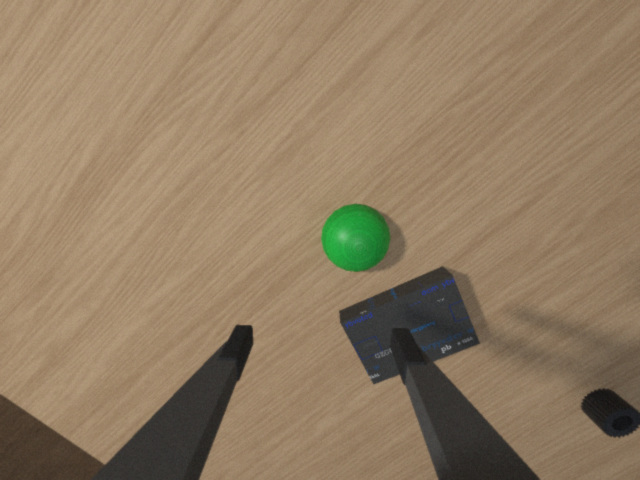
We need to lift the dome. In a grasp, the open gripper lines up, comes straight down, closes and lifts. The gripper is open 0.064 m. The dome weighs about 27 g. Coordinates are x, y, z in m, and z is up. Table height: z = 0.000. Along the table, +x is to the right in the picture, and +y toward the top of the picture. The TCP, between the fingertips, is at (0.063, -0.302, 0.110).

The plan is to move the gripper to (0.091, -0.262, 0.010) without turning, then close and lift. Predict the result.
A finger catches its edge, and pushes it aside.

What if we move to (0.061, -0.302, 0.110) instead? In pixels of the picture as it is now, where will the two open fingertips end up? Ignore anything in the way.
(248, 334) and (386, 337)

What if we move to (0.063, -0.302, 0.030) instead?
(279, 270) and (366, 272)

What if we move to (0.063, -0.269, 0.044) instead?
(274, 231) and (371, 232)

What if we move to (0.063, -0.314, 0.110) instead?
(255, 357) and (388, 360)
